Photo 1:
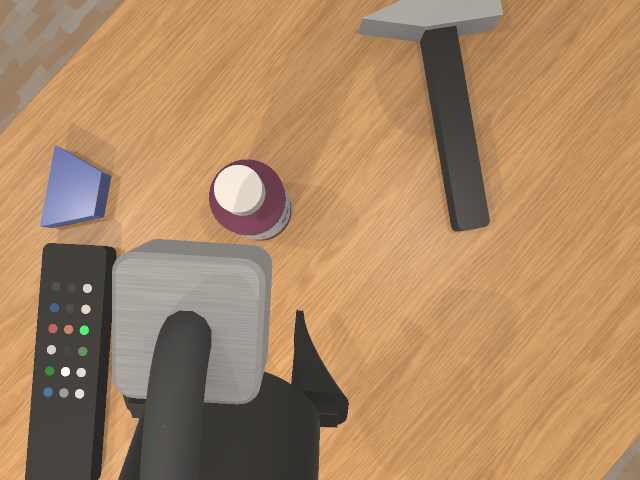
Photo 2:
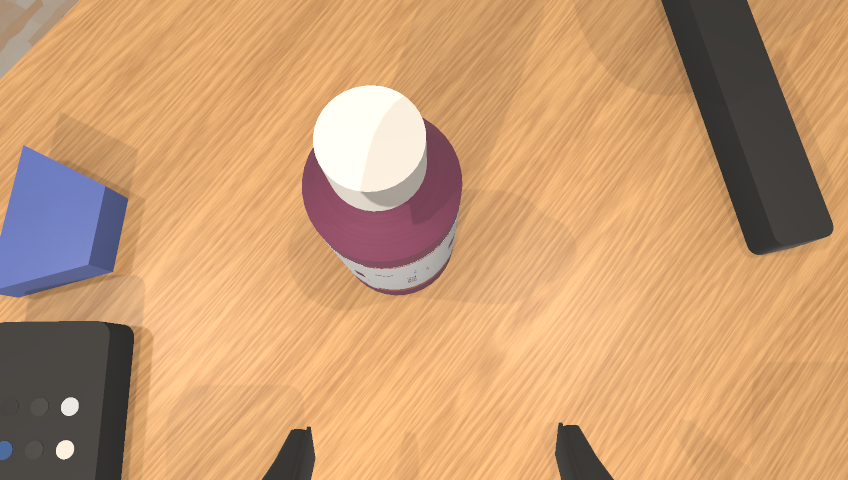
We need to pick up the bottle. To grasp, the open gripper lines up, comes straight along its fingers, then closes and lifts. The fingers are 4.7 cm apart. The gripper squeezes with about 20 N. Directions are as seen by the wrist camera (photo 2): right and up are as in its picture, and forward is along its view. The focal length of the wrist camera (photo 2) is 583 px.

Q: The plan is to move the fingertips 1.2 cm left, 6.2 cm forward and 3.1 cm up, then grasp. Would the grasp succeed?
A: No.

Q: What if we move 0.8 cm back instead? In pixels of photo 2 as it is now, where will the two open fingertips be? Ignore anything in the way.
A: [305, 456] and [566, 452]

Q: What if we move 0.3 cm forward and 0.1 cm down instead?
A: [316, 442] and [552, 439]
